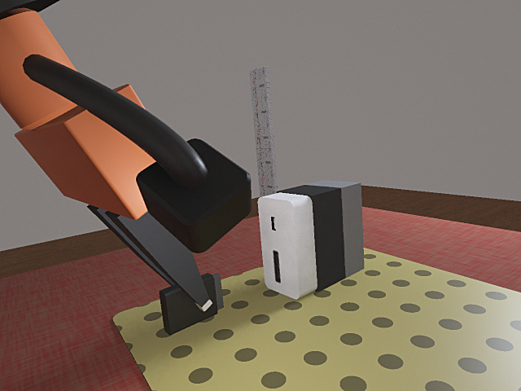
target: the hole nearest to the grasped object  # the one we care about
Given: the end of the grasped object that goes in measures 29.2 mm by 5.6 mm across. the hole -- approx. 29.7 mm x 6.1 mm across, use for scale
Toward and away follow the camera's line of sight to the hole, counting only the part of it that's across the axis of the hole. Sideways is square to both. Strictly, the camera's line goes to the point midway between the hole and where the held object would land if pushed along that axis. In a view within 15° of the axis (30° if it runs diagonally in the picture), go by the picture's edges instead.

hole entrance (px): x=276, y=266
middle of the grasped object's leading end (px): x=220, y=290
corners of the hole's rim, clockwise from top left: x=273, y=250, x=277, y=252, x=280, y=282, x=275, y=280
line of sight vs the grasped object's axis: 61 deg
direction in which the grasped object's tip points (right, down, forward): [0.75, -0.17, 0.64]
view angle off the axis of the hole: 52 deg
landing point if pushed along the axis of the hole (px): x=276, y=266
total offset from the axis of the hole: 0 mm
